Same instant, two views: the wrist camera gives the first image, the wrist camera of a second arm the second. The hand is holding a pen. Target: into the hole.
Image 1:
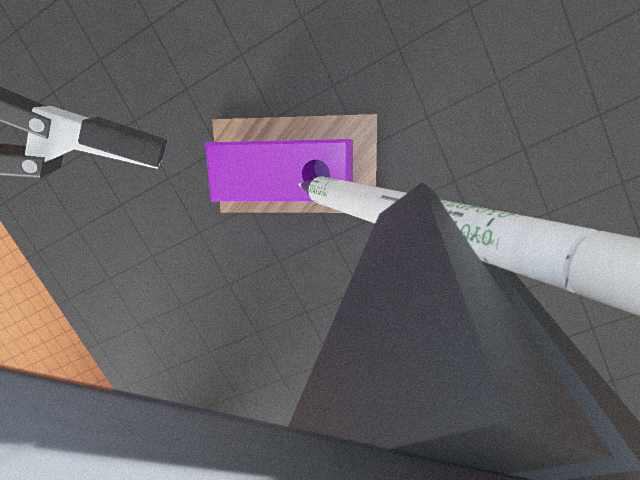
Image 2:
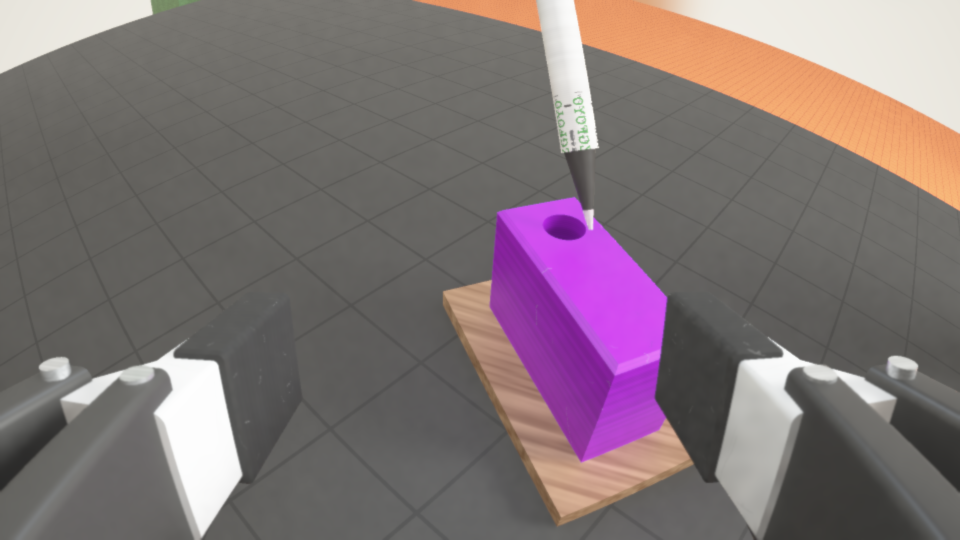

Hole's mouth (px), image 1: (315, 174)
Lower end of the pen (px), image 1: (299, 184)
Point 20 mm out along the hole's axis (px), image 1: (308, 178)
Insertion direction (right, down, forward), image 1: [0.13, -0.26, 0.96]
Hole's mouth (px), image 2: (564, 227)
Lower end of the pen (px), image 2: (590, 229)
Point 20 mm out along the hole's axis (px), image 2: (574, 167)
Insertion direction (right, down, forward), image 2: [-0.05, 0.76, 0.65]
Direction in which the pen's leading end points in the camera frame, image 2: [0.15, 0.98, 0.16]
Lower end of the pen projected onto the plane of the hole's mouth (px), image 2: (588, 238)
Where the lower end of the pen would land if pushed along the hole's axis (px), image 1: (300, 183)
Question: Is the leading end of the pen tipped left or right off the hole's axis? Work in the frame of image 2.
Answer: Right
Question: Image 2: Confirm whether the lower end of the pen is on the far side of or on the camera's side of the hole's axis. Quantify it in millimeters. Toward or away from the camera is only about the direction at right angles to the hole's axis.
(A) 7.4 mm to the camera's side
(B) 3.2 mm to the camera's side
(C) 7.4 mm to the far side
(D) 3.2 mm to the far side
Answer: B
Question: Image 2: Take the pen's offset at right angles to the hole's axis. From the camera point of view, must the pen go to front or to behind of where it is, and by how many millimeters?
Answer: To behind, 3.2 mm
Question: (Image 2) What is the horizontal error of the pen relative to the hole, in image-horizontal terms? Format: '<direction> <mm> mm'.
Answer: right 7.5 mm
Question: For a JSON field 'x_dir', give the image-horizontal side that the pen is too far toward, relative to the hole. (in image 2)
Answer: right
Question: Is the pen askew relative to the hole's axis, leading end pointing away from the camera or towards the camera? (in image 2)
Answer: Towards
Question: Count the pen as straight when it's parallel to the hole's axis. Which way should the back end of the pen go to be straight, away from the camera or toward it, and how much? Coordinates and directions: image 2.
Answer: Toward the camera, 27.9 degrees.
